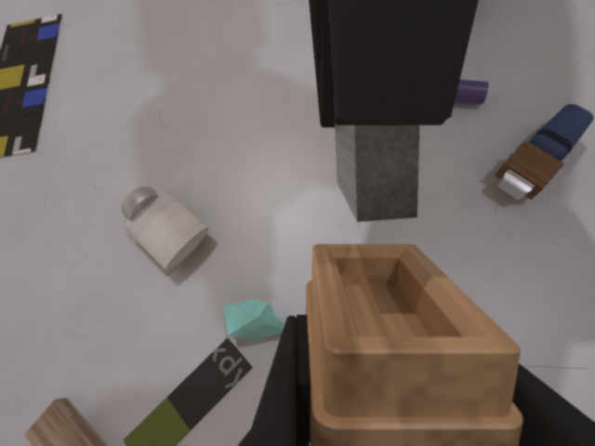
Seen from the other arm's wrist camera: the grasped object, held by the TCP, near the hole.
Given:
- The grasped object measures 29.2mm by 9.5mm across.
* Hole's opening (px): (384, 279)
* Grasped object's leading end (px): (369, 197)
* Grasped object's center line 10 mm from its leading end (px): (368, 145)
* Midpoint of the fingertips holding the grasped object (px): (367, 126)
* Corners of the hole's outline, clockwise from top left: (334, 249), (399, 249), (468, 329), (360, 329)
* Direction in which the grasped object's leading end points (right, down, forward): [0.08, 0.95, 0.31]
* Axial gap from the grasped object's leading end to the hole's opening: 14 mm
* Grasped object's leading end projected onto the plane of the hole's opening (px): (366, 264)
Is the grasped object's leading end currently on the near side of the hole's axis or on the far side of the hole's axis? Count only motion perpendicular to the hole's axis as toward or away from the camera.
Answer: Far side
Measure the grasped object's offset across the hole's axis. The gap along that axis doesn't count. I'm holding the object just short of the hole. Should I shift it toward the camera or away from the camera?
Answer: I should shift it toward the camera.
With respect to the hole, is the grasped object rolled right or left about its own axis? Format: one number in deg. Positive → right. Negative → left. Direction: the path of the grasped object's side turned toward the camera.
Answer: 0
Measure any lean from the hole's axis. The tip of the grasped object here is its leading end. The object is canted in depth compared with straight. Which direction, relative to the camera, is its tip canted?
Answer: Away from the camera
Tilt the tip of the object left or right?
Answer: Left
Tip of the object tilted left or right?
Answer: Right
